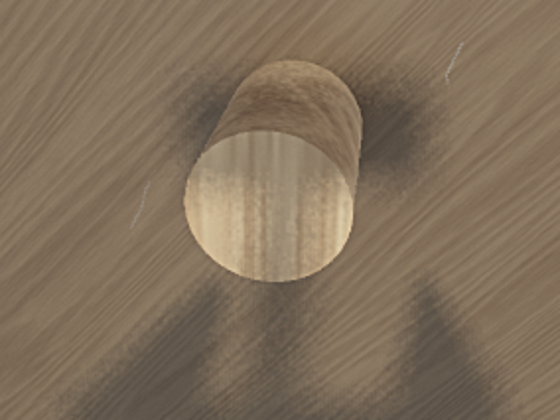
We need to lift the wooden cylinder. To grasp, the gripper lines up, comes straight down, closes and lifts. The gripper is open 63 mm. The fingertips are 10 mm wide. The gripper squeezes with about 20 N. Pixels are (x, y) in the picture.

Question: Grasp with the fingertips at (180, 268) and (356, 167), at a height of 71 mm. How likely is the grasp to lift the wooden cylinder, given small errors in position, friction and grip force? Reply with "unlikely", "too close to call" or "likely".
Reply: too close to call
